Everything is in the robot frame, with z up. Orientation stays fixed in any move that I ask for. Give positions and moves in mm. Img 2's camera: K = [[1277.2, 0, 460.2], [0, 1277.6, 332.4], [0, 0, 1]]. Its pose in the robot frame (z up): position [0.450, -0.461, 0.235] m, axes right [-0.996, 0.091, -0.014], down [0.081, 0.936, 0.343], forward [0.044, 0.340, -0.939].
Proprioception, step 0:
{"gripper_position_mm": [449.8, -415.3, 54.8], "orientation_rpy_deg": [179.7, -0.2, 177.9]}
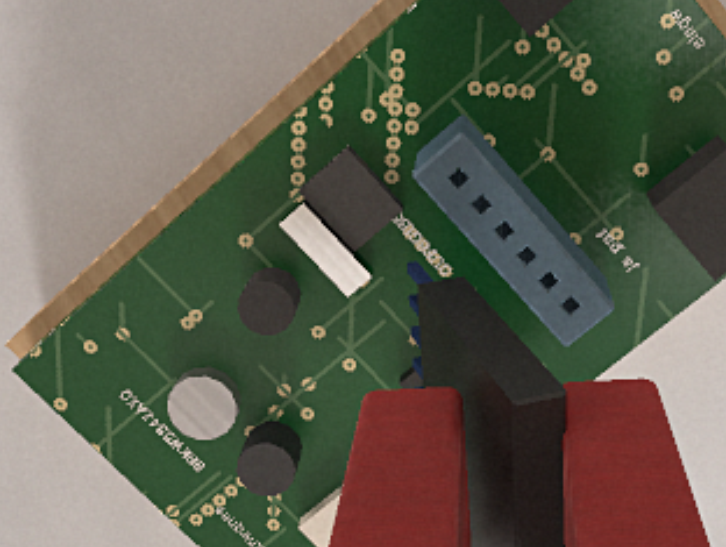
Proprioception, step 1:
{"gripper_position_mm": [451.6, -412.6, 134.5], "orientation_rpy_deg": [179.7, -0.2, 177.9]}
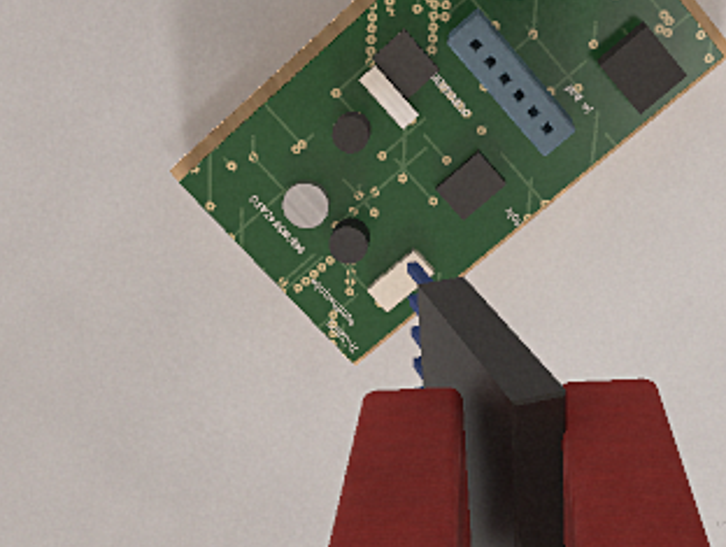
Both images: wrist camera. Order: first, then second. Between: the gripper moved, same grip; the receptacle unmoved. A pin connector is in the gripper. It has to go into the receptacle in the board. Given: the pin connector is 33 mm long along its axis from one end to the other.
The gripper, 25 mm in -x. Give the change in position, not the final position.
[-25.0, 0.0, 0.0]
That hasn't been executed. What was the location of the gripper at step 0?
[449.8, -415.3, 54.8]
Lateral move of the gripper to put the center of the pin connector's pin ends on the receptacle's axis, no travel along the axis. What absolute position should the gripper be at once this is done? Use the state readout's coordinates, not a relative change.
[439.0, -424.4, 134.5]
